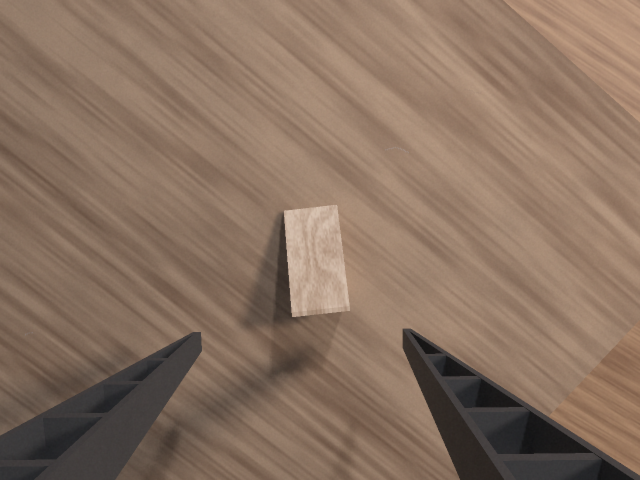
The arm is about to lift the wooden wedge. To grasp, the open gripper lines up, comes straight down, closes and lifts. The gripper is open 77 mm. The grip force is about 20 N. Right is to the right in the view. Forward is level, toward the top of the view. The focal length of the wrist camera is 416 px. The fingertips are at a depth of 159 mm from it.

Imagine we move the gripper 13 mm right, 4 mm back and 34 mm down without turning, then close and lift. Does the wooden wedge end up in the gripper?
No

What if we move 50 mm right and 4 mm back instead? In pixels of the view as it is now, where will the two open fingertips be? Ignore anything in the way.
[332, 353] and [534, 350]

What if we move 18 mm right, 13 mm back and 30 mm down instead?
[259, 346] and [428, 343]

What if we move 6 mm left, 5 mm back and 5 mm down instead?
[190, 348] and [384, 345]

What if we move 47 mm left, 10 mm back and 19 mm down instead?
[108, 347] and [285, 344]
